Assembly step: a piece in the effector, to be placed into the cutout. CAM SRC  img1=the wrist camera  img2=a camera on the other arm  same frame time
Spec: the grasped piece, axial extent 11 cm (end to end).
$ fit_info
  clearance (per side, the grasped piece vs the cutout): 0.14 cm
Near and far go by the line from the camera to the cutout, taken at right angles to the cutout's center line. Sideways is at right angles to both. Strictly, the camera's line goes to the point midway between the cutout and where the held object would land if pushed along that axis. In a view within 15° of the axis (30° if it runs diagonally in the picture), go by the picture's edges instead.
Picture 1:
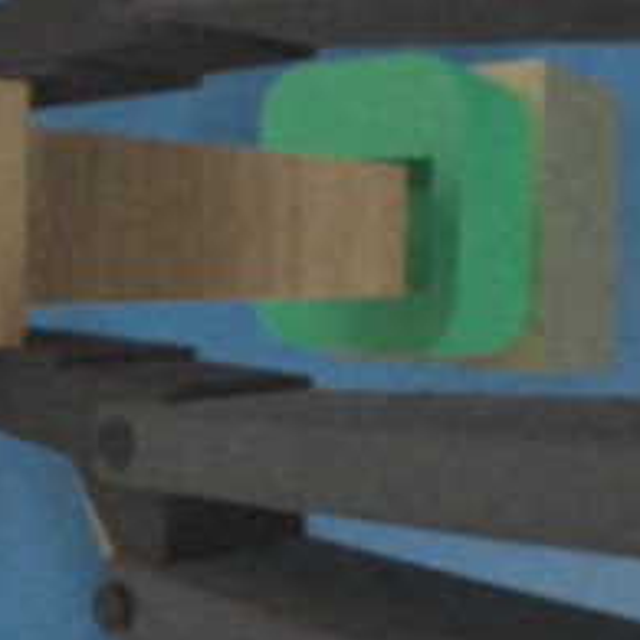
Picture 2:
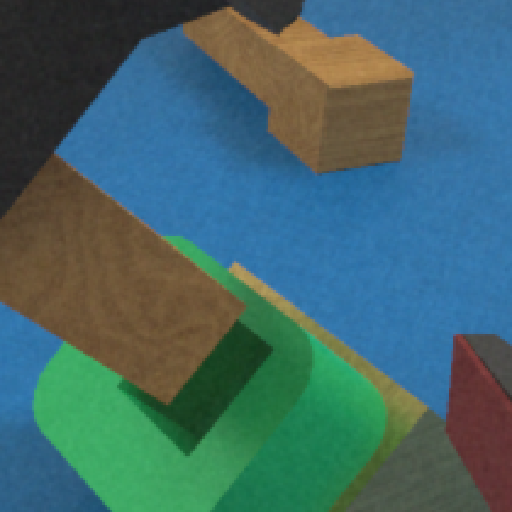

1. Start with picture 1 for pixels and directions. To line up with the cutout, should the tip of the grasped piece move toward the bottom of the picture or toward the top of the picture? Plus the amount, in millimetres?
1.2 mm up
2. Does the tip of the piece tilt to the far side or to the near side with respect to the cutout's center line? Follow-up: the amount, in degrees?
0°
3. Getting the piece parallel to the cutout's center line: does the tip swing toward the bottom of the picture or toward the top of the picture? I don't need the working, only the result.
Down
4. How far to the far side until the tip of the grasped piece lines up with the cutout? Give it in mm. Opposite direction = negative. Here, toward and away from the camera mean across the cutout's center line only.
4.4
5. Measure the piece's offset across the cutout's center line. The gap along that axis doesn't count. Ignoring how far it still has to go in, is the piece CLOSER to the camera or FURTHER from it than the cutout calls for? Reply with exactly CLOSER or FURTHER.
CLOSER
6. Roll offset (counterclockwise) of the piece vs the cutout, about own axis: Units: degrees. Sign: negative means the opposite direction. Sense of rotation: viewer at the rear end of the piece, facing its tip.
-1
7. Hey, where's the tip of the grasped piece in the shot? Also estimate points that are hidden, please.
(357,230)
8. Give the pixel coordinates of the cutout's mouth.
(375,224)
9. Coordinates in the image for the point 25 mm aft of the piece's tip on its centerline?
(255,225)
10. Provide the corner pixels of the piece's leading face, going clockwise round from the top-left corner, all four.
(315,176), (403,174), (400,287), (313,282)
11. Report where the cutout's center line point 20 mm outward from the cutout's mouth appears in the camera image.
(302,215)
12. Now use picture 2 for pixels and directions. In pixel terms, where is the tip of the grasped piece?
(175,326)
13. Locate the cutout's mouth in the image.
(192,368)
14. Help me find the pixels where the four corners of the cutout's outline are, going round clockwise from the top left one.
(196,285), (274,349), (188,457), (116,386)
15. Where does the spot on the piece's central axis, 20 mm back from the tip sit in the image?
(102,275)
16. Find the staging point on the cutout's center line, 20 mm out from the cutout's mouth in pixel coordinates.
(120,320)
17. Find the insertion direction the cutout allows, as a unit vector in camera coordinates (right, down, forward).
[0.60, 0.42, 0.68]
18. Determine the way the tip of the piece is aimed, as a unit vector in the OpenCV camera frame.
[0.58, 0.40, 0.71]
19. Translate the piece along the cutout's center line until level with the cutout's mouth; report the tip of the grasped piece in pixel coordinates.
(214,353)
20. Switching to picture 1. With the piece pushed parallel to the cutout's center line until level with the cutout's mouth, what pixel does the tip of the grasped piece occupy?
(396,235)
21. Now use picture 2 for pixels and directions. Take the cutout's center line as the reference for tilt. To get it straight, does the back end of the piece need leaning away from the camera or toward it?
Away from the camera
